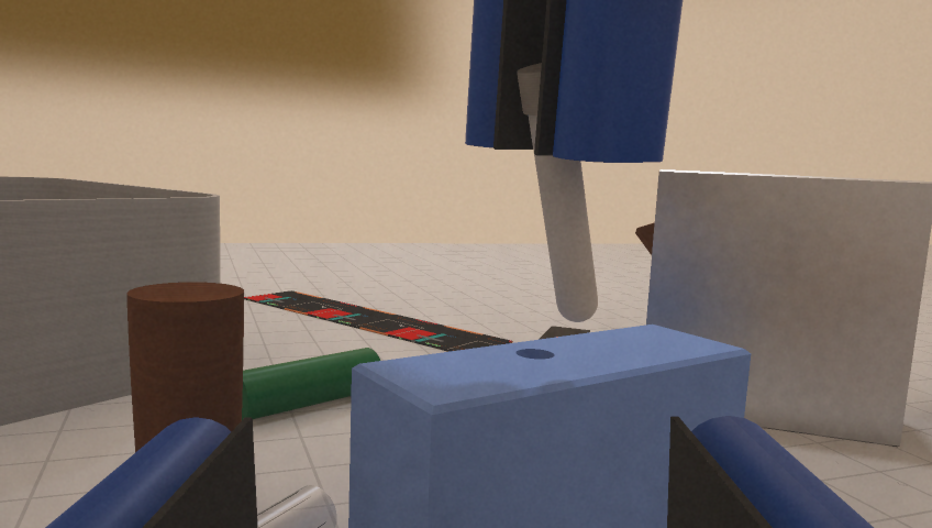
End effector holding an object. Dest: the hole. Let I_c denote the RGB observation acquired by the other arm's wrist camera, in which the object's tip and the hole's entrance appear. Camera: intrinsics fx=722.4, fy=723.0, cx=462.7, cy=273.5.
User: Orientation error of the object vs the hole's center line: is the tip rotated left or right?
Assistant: right
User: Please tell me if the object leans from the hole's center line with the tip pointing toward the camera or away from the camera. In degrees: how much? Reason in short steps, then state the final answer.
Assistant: If it were straight, the object would be seen about 78° from end-on
It's seen about 62° from end-on
Its rear end leans 78 - 62 = 16° toward the camera, so its tip points away from the camera
Final answer: away, 16°
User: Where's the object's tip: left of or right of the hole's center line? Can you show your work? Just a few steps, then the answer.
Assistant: Tip at (579, 319), hole at (535, 353)
Gap along the axis ≈ 12.1 mm
Pushed straight in, it lands at (575, 377)
Its miss has a component of 41.8 px right
Scale that way ≈ 4.71 px/mm
Offset = 41.8 / 4.71 = 8.9 mm
Final answer: right
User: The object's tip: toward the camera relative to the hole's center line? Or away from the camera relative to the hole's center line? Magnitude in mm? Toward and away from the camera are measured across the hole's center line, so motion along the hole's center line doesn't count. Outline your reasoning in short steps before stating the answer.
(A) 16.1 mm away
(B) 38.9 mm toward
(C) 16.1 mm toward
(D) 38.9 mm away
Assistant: Tip at (579, 319), hole at (535, 353)
Gap along the axis ≈ 12.1 mm
Pushed straight in, it lands at (575, 377)
Its miss has a component of 20.5 px toward the camera
Scale that way ≈ 1.27 px/mm
Offset = 20.5 / 1.27 = 16.1 mm
Final answer: C
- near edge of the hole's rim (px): (534, 358)
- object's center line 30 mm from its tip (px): (559, 175)
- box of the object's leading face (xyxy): [570, 314, 588, 323]
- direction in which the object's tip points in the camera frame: [0.18, 0.90, 0.39]
